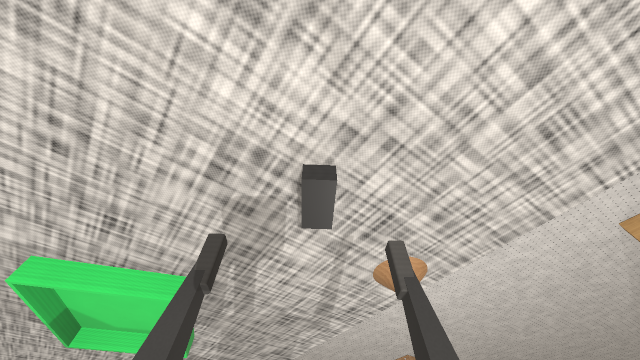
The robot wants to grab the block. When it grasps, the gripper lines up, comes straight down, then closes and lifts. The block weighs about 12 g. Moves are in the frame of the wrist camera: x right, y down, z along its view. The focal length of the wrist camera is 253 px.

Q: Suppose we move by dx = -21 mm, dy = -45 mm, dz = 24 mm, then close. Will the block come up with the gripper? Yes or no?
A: No
